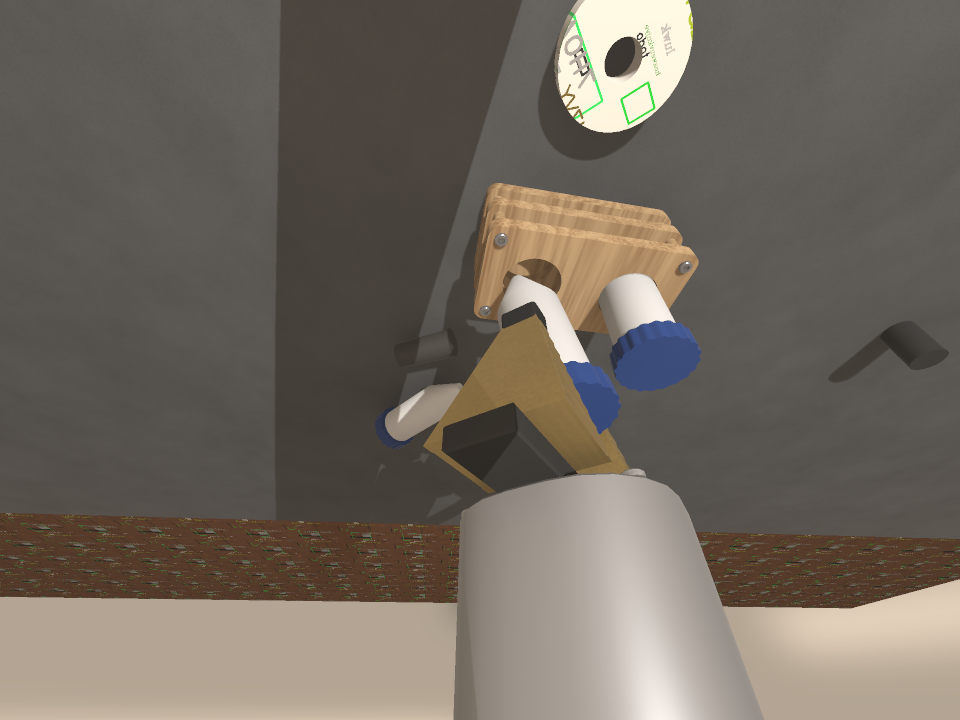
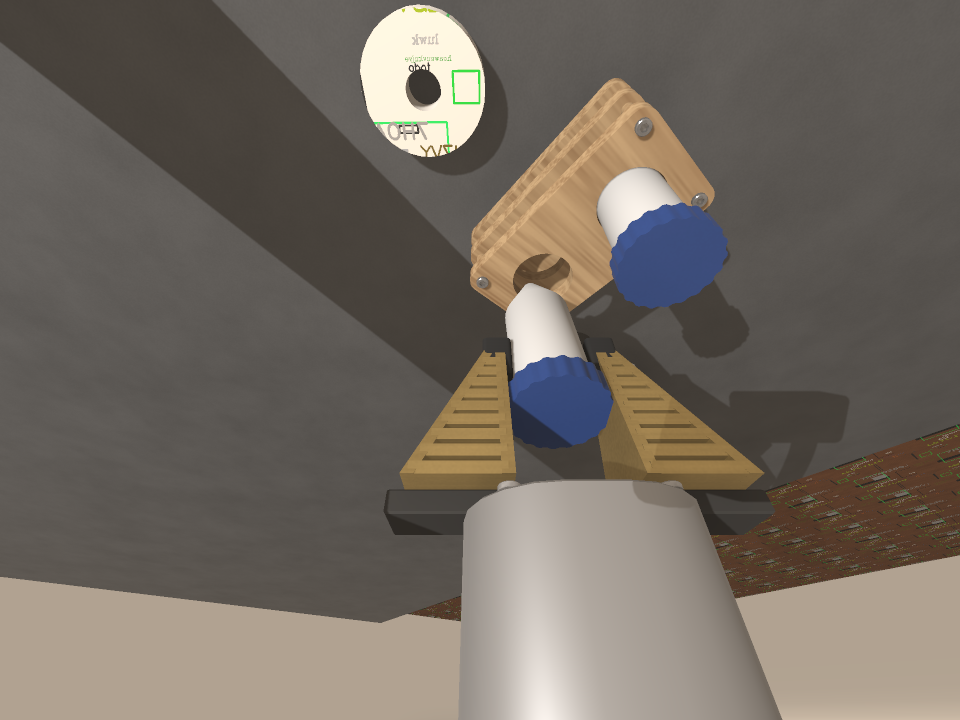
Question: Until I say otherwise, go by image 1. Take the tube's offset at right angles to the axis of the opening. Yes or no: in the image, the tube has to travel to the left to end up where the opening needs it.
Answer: No
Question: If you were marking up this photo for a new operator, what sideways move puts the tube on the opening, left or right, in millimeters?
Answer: Right, 6 mm
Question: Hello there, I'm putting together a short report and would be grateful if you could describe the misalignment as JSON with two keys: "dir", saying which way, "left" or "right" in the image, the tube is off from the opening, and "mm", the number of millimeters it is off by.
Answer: {"dir": "left", "mm": 6}
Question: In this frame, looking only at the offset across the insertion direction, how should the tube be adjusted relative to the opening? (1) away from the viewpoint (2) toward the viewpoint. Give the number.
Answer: 1
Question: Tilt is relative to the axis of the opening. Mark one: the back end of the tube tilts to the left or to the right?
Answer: right
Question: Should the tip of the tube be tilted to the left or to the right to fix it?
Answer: The tip should be tilted to the right.
